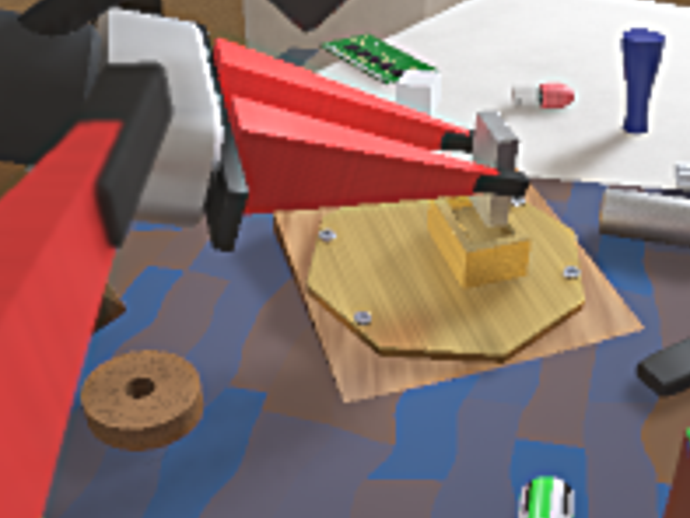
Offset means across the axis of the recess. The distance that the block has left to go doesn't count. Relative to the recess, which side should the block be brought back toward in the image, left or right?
Left
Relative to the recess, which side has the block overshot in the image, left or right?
Right
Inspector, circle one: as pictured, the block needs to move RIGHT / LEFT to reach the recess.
Left
